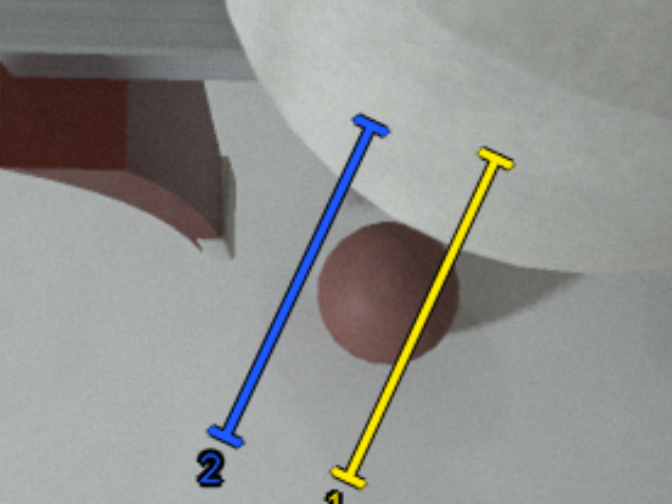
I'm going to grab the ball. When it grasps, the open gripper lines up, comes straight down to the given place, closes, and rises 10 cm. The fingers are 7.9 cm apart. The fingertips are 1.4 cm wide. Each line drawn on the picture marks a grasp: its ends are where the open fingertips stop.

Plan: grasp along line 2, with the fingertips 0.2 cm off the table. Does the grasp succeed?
No.
